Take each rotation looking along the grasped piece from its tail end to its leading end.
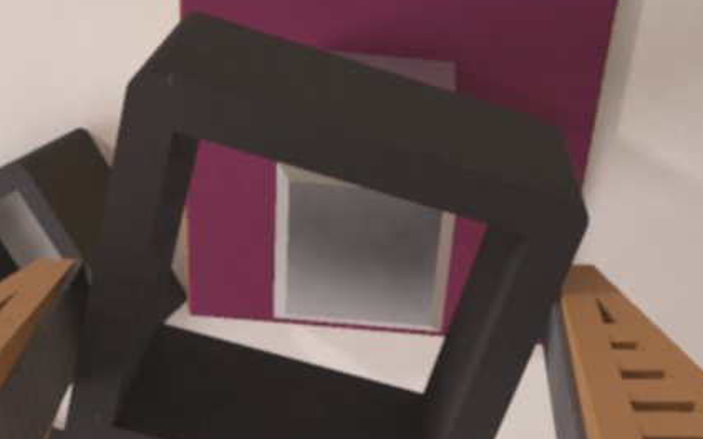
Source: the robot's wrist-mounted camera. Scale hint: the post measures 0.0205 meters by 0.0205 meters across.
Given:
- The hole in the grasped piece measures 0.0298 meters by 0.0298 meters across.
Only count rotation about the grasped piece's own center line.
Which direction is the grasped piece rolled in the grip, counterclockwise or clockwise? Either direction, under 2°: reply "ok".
Clockwise
